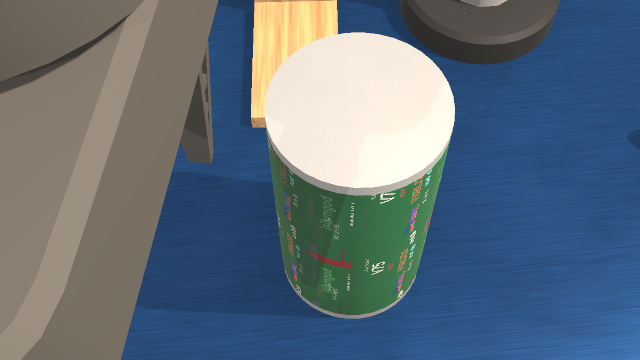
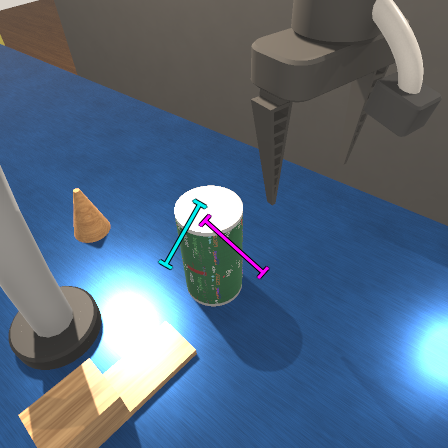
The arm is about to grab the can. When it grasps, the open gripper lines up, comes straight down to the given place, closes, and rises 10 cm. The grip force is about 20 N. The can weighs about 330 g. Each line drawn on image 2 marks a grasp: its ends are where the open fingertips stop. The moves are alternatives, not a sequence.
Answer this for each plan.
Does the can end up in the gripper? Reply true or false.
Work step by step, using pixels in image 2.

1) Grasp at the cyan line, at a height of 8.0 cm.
Open fingertips: (165, 264) and (199, 203)
Way in: clear.
The fingers overlap it by 4.2 cm from their tips.
They meet a corner or a slope.
That's too steep for friction to hold.
Answer: false

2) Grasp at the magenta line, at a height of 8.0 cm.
Open fingertips: (205, 220) and (263, 272)
Way in: a finger hits the can at (202, 187).
Answer: false
